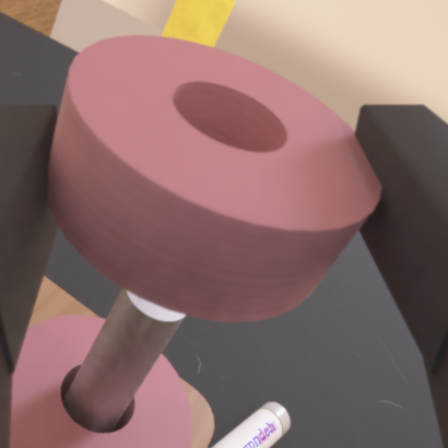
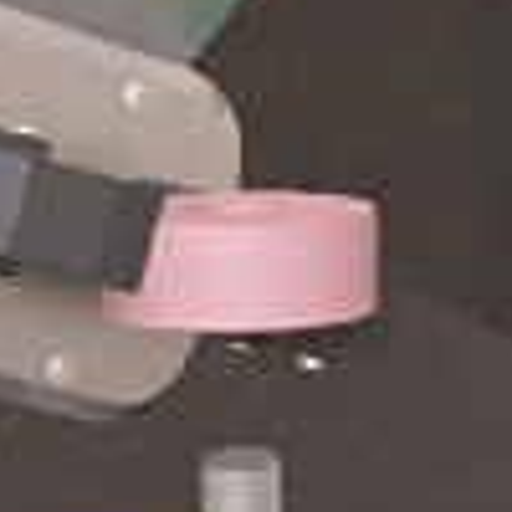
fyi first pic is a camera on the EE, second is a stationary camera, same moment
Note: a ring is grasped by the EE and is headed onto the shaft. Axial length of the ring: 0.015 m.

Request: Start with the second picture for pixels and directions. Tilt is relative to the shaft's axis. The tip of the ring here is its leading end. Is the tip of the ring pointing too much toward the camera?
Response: Yes
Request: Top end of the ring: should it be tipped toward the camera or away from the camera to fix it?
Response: toward
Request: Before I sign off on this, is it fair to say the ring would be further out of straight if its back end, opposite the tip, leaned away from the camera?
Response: Yes
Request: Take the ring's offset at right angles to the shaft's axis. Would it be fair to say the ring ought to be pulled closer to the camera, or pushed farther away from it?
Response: pulled
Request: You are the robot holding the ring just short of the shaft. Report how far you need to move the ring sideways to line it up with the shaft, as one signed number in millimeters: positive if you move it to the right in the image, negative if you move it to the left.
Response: -0.8 mm
